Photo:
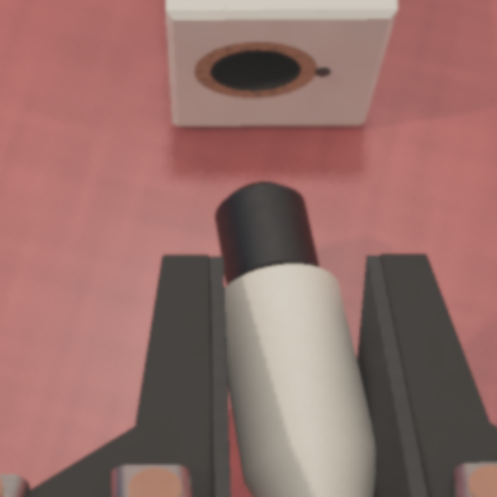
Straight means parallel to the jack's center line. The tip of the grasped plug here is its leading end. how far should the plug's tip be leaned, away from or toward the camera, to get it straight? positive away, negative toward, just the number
-14°
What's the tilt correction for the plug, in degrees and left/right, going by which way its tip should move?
8° right
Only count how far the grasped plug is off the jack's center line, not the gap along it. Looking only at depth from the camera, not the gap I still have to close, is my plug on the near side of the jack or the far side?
It's on the near side.
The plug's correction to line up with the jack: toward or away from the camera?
Away
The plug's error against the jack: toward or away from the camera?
Toward
